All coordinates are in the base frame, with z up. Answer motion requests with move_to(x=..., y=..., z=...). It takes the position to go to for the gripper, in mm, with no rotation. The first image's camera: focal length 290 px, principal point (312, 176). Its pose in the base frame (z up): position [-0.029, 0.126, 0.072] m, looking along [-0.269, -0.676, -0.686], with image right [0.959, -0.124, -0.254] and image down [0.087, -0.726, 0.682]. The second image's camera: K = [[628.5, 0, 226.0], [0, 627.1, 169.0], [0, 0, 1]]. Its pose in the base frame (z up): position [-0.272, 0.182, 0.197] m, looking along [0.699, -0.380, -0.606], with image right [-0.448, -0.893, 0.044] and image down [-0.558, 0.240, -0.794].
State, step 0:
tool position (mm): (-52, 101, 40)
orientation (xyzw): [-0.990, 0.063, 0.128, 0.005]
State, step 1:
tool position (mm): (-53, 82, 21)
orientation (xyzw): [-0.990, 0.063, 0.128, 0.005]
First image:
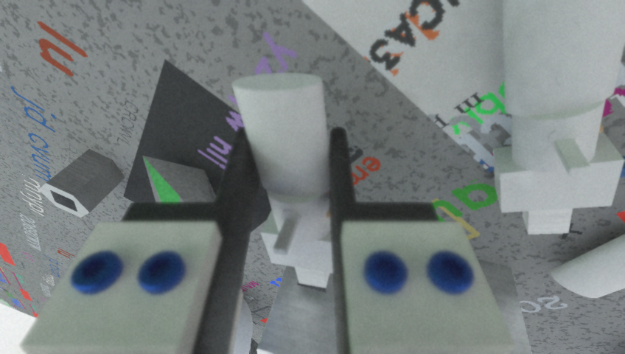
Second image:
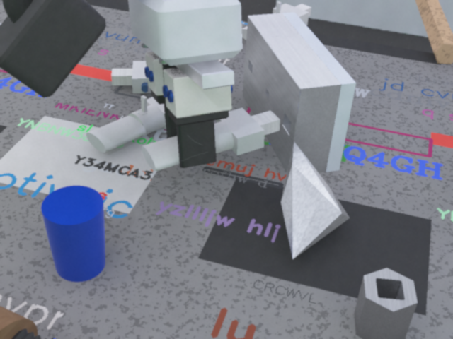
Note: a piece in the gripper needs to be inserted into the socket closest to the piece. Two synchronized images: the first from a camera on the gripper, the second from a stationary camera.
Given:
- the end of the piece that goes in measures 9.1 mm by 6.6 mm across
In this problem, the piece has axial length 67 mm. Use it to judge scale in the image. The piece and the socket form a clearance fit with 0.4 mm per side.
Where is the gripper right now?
(-53, 82, 21)
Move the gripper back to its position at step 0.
move_to(x=-52, y=101, z=40)
